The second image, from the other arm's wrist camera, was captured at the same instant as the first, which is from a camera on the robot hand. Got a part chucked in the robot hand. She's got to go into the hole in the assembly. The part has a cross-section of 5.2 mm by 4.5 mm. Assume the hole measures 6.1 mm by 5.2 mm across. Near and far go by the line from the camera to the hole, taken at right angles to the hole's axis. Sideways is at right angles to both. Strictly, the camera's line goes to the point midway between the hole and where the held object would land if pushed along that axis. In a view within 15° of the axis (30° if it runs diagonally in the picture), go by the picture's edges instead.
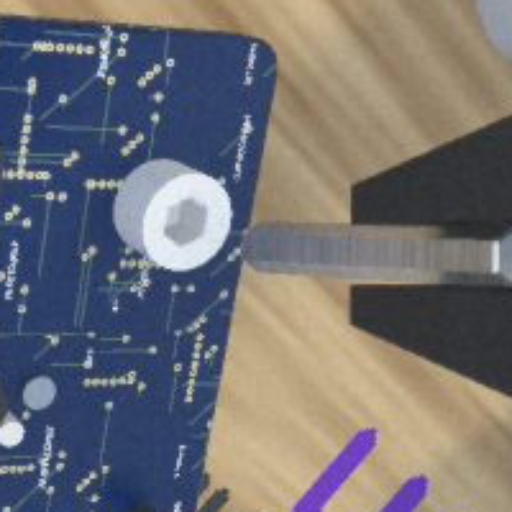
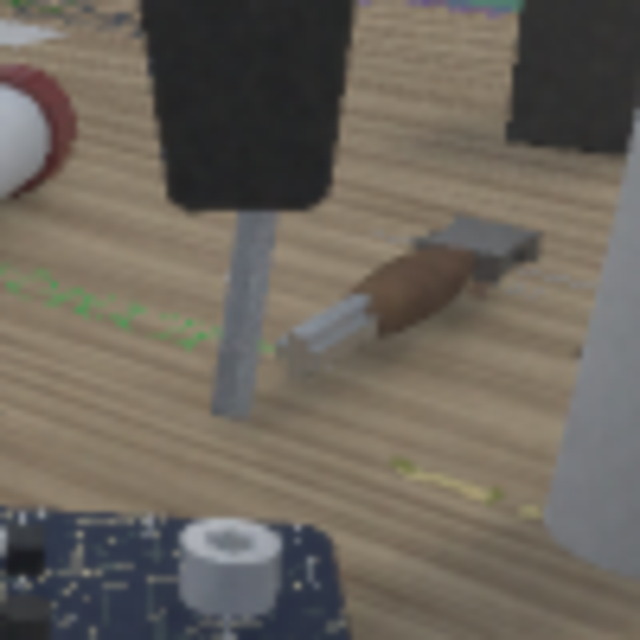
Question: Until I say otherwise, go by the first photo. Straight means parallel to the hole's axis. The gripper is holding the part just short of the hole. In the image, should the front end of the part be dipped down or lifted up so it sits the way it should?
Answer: up

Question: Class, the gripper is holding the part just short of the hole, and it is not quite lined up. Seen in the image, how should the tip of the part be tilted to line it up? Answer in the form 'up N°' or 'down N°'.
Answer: up 16.1°

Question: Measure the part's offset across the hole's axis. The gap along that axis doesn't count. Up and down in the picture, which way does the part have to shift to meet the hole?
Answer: Down

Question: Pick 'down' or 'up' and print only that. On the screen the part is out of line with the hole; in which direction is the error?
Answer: up

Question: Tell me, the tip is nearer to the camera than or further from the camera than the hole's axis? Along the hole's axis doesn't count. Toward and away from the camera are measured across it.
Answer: Nearer

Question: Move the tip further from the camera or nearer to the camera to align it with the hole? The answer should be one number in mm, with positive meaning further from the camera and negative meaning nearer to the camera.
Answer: 1.6

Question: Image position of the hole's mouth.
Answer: (187, 222)

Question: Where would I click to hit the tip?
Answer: (257, 247)

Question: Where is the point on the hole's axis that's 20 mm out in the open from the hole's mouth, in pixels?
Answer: (288, 276)

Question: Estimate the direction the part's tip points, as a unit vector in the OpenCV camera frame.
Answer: [-0.43, -0.05, 0.90]

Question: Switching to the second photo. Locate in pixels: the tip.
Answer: (229, 416)

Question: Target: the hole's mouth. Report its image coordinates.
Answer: (231, 540)

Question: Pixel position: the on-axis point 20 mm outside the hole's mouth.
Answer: (241, 385)

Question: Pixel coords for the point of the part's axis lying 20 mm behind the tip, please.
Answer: (252, 246)

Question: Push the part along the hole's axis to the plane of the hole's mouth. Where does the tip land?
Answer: (221, 533)

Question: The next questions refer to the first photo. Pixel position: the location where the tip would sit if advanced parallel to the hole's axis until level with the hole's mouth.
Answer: (181, 208)
